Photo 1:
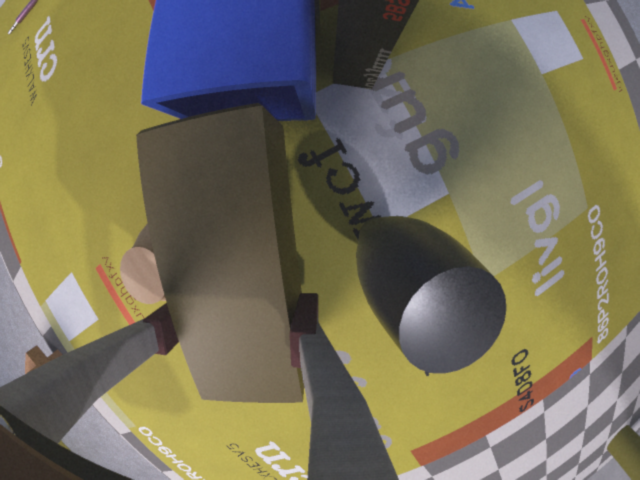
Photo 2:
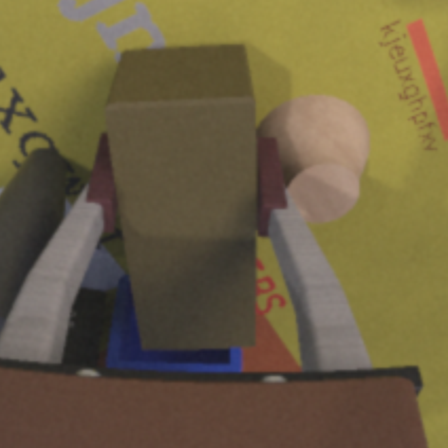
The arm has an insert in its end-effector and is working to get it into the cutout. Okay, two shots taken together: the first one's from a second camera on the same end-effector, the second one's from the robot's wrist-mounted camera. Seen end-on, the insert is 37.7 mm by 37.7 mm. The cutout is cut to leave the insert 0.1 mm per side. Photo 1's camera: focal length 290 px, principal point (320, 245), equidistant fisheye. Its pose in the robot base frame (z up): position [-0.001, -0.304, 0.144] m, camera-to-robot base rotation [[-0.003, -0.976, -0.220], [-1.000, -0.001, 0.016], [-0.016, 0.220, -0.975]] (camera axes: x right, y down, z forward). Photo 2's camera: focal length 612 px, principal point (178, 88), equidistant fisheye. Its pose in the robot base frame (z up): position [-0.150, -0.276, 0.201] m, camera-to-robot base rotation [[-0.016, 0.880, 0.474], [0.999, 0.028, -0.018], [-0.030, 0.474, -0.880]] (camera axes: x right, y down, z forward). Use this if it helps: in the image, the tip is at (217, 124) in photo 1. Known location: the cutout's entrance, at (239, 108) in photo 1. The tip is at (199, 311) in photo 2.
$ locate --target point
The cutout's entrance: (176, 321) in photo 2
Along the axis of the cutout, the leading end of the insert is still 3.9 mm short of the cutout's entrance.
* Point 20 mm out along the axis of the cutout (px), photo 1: (239, 171)
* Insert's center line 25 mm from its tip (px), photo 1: (225, 199)
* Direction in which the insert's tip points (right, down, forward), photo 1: [-0.09, -0.96, -0.26]
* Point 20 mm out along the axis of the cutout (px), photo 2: (177, 283)
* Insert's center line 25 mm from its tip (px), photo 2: (195, 260)
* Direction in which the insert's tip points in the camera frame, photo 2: [0.07, 0.90, 0.43]
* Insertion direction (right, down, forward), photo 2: [-0.02, 0.88, 0.47]
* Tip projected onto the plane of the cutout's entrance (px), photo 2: (198, 318)
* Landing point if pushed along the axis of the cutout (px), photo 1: (217, 112)

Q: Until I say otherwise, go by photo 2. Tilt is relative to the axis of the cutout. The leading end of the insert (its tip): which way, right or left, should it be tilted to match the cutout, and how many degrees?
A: Left, 5°

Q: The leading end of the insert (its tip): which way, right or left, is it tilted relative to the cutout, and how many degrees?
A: Right, 5°

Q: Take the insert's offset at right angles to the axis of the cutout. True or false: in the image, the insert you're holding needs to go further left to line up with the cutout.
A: True

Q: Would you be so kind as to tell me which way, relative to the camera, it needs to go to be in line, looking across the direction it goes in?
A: Toward the camera

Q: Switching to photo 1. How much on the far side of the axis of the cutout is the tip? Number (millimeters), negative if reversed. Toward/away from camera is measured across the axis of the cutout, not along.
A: +4.2

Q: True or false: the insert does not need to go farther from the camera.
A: True
